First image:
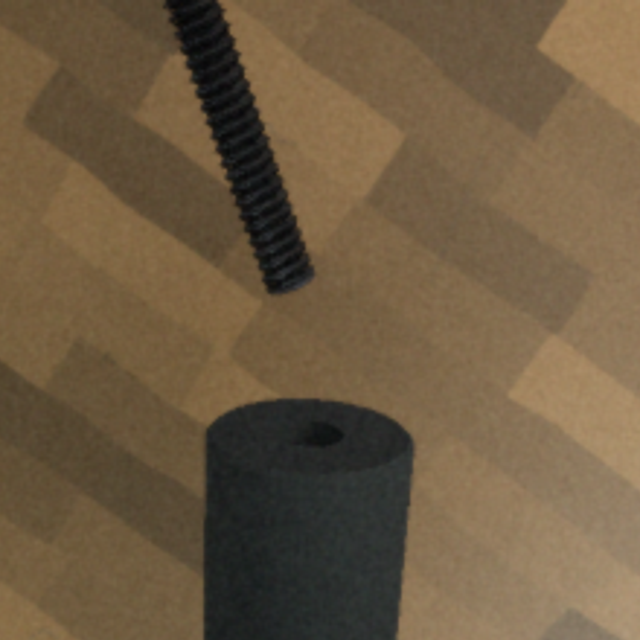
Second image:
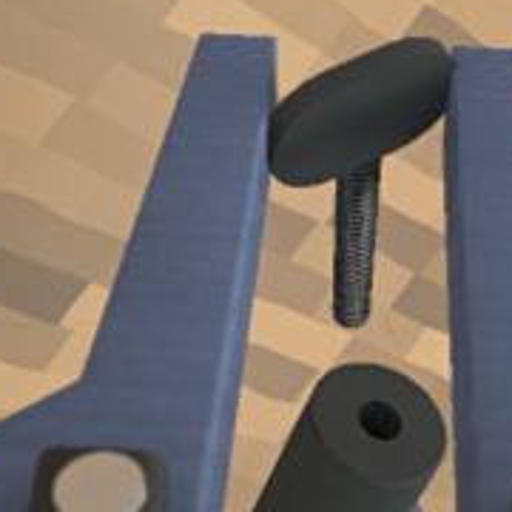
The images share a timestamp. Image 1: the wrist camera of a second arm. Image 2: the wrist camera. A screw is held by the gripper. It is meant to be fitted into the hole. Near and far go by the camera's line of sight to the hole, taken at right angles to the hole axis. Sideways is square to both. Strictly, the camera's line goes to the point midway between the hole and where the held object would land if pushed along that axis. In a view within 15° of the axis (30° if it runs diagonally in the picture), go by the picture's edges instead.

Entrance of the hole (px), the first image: (310, 433)
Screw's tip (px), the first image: (291, 284)
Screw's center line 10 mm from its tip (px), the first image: (243, 148)
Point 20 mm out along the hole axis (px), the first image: (324, 136)
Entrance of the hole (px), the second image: (380, 420)
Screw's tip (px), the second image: (351, 312)
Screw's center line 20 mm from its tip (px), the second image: (356, 206)
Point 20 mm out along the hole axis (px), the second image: (450, 294)
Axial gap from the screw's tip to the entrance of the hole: 8 mm
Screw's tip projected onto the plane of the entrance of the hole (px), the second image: (325, 362)
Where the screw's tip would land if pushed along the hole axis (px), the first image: (287, 392)

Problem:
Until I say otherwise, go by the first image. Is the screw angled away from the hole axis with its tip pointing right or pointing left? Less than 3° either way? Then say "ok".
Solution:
Right

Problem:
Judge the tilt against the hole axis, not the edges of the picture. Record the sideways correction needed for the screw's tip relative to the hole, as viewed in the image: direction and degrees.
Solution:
Left, 21°

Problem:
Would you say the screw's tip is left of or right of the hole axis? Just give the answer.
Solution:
Left

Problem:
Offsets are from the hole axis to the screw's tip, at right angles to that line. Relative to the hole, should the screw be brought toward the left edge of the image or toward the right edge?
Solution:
It should be brought toward the right edge.

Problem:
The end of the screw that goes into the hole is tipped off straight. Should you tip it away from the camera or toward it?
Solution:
toward

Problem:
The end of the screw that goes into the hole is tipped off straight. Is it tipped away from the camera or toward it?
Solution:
away

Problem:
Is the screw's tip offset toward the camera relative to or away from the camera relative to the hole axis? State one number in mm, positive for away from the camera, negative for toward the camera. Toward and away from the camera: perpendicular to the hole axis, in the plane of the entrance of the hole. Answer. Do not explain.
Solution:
+8

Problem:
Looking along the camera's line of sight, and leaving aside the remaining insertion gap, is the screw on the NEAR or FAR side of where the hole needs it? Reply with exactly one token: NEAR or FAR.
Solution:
FAR
